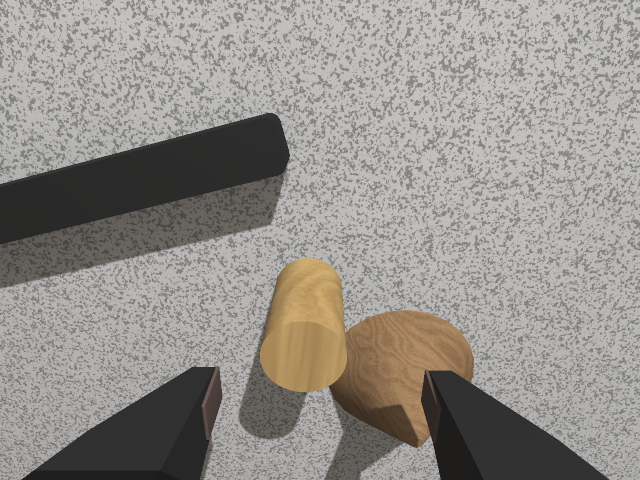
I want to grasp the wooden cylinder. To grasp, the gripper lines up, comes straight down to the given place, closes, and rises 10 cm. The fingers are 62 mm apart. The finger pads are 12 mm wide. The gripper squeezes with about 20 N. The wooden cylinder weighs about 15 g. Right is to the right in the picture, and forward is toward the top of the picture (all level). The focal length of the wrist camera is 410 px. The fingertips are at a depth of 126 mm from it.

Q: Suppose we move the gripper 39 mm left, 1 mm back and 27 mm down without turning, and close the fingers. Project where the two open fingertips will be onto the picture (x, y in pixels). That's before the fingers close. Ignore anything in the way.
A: (133, 331) and (300, 333)

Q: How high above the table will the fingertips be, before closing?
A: 21 mm

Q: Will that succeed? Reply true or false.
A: false

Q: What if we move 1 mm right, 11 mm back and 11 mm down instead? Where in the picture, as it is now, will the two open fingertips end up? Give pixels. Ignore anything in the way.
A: (236, 384) and (416, 387)

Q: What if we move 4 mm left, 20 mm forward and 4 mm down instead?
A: (204, 320) and (412, 323)
